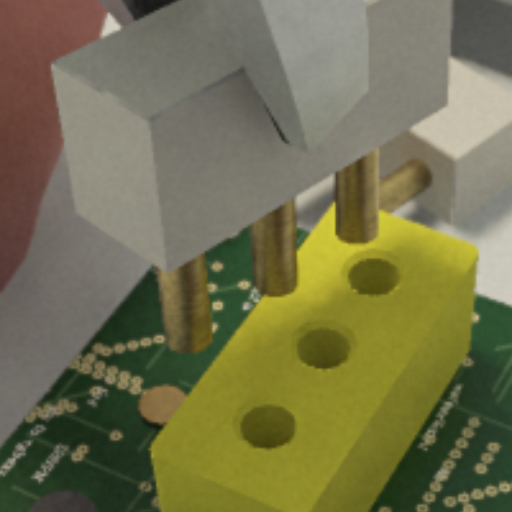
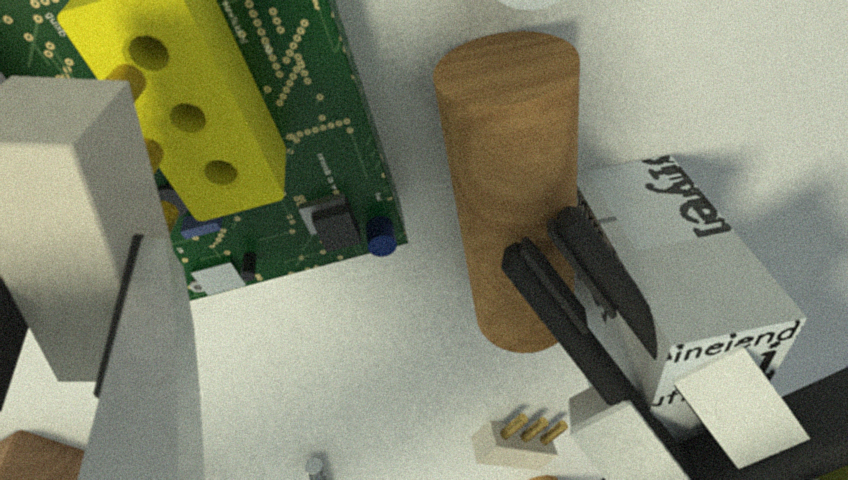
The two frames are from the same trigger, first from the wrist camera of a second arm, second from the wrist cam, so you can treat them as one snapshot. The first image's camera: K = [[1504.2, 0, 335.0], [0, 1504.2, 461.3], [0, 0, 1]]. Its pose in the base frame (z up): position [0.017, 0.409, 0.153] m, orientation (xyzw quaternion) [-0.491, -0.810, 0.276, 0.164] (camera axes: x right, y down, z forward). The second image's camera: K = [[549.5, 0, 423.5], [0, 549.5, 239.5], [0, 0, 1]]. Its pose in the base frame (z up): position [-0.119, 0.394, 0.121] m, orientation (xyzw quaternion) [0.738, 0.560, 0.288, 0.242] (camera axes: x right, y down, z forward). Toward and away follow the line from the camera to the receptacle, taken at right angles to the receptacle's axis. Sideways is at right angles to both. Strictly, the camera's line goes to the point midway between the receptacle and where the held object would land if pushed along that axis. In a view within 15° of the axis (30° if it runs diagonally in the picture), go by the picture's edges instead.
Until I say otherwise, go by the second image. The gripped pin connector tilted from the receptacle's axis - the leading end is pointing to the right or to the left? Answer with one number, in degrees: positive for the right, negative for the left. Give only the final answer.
6
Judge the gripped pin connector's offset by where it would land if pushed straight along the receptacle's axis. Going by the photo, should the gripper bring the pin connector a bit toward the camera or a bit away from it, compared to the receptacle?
A bit toward the camera, 3.7 mm.
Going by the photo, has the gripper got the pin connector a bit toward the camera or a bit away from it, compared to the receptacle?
A bit away from the camera, 3.7 mm.
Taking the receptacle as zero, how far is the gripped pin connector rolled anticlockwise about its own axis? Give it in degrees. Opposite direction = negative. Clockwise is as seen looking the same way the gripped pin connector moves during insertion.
-17
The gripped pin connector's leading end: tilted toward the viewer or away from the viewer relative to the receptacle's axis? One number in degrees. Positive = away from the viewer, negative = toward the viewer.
2
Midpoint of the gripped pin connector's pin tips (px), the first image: (276, 282)
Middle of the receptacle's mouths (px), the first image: (323, 344)
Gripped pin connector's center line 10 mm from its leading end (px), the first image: (271, 203)
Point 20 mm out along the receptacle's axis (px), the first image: (320, 204)
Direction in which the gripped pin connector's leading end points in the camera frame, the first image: [0.01, 0.69, 0.72]
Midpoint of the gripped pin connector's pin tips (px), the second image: (148, 151)
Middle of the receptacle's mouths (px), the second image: (187, 120)
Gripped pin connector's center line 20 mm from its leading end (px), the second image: (100, 225)
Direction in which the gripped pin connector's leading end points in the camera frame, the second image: [-0.07, -0.62, 0.78]
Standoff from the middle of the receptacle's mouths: 6.7 mm
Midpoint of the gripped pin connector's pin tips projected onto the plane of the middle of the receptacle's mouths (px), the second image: (156, 128)
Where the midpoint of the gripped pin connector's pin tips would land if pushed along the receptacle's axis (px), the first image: (278, 326)
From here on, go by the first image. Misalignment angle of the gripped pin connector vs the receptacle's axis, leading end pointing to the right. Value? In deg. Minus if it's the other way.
0
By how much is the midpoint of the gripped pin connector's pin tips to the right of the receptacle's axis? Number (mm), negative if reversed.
-4.7
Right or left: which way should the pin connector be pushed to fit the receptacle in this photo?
It should be pushed to the right.
